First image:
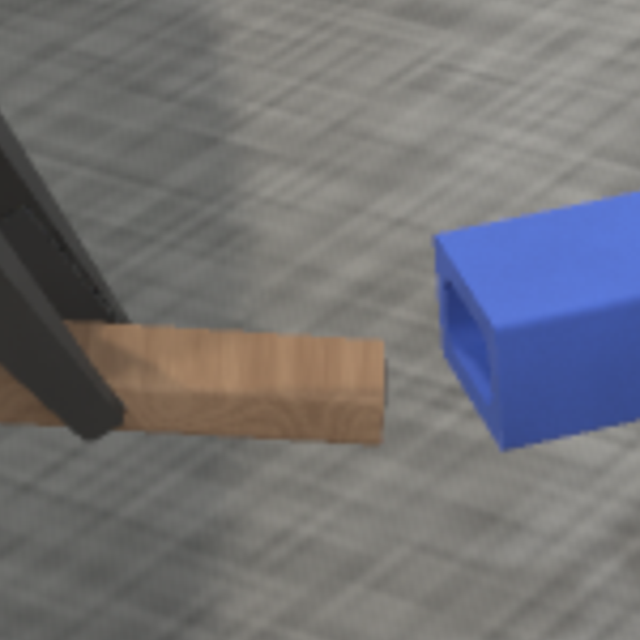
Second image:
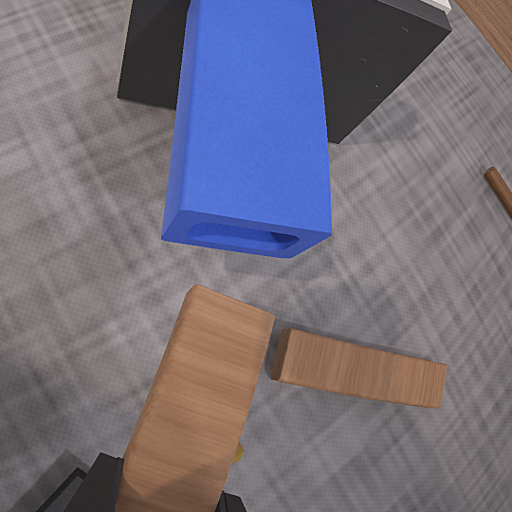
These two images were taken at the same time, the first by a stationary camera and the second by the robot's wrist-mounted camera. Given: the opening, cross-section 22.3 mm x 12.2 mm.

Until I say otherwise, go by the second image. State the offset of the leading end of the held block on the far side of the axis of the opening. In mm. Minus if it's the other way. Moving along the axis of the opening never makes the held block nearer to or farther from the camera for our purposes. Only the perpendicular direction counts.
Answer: 5.0
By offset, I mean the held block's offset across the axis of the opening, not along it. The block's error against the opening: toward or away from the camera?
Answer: Away
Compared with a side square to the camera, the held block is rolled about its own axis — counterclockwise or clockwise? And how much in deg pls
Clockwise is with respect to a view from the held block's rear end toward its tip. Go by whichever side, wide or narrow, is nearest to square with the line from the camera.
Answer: Clockwise, 15°
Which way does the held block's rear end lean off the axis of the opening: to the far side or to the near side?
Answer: Near side
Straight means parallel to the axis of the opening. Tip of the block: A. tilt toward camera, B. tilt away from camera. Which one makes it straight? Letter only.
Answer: A
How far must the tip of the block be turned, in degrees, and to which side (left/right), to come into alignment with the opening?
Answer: 11 degrees, left
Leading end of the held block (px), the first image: [382, 392]
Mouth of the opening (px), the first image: [467, 341]
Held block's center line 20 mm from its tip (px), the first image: [242, 384]
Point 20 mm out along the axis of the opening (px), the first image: [333, 371]
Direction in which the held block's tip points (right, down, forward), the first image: [0.99, 0.08, 0.13]
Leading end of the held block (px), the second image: [230, 305]
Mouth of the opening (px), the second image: [243, 237]
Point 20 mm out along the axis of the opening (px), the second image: [236, 337]
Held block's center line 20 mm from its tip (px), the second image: [200, 397]
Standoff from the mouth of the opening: 13.1 mm
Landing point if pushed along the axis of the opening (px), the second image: [234, 244]
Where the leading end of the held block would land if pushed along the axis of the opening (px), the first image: [470, 373]
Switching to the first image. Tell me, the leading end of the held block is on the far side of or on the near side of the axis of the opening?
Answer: Far side
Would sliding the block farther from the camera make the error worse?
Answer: Yes
